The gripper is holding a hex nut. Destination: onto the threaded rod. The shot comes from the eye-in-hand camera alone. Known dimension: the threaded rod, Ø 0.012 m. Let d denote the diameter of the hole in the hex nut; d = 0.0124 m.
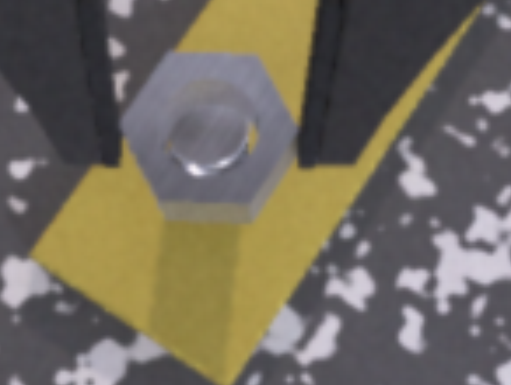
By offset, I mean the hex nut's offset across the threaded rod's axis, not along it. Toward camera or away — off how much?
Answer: 6 mm toward the camera.
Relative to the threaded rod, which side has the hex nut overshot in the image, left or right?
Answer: Right
